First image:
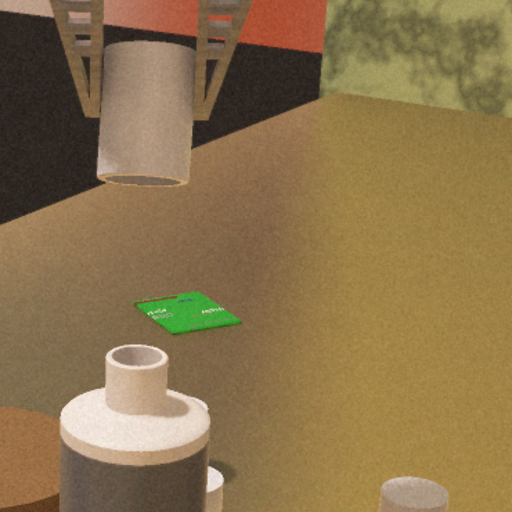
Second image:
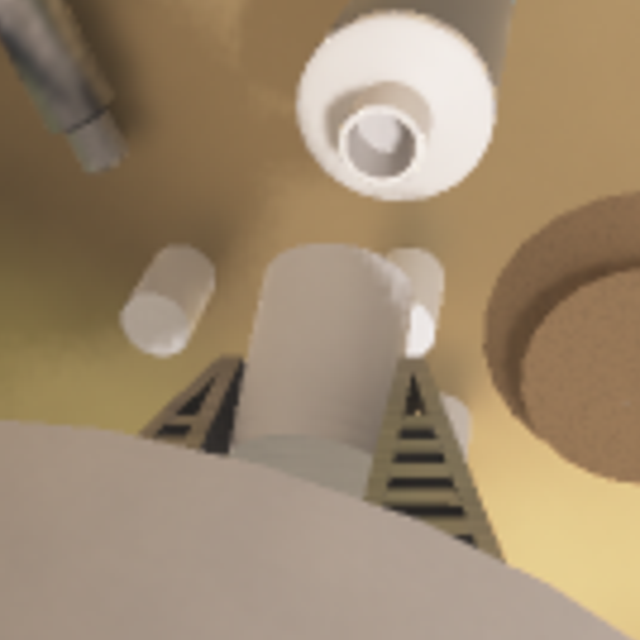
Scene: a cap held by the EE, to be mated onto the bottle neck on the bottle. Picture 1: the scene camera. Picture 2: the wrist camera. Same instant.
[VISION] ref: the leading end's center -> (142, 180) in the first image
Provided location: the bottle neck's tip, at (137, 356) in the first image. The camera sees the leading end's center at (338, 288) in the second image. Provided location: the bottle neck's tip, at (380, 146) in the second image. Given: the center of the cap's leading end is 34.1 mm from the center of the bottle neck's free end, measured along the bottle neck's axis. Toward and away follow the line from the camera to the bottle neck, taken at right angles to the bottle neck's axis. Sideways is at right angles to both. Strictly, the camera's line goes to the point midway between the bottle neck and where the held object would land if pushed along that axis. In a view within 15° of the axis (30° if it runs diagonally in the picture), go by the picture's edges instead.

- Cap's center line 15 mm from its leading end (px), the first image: (147, 98)
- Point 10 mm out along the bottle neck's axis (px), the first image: (138, 308)
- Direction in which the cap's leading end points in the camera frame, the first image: [-0.06, 0.99, 0.09]
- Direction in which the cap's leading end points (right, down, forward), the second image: [0.02, -0.85, 0.52]
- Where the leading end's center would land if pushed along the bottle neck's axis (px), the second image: (382, 164)
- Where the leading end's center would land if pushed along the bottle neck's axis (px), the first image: (137, 350)
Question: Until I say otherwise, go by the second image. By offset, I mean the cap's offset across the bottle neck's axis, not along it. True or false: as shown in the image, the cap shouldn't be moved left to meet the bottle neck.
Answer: False
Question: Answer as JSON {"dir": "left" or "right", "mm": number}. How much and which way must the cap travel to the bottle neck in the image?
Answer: {"dir": "left", "mm": 1}
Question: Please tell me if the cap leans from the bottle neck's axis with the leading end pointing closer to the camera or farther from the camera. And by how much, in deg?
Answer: 22 deg closer
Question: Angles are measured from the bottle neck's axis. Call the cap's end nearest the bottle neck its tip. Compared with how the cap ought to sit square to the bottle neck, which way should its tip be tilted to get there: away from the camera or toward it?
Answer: Away from the camera
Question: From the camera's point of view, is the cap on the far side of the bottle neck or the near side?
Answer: The far side
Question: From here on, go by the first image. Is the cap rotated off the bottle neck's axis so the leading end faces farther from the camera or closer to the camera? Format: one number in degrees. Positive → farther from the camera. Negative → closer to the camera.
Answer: -23
